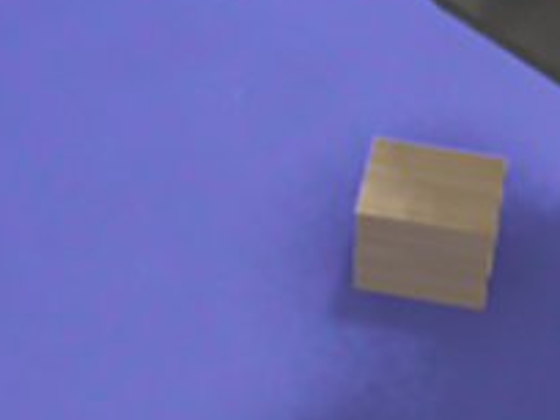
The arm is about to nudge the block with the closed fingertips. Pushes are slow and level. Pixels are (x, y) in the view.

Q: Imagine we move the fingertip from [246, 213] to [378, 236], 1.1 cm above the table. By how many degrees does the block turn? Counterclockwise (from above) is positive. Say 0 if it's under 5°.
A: 0
